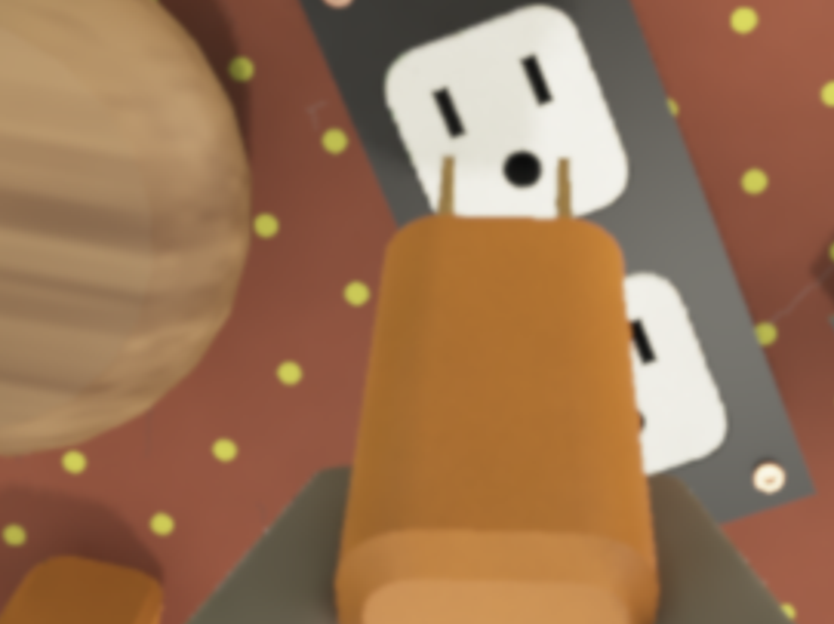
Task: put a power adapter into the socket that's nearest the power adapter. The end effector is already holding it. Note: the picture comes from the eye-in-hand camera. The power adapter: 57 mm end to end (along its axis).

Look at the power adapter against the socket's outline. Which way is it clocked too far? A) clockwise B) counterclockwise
A
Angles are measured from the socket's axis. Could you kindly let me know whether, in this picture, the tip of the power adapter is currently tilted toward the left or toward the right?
The tip is tilted toward the left.
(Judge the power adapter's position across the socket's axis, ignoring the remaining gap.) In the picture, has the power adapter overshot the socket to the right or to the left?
It has overshot to the right.
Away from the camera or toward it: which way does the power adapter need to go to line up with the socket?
toward
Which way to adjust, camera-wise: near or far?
Near.
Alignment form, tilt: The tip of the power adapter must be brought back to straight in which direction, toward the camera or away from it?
The tip must be brought back 18° away from the camera.
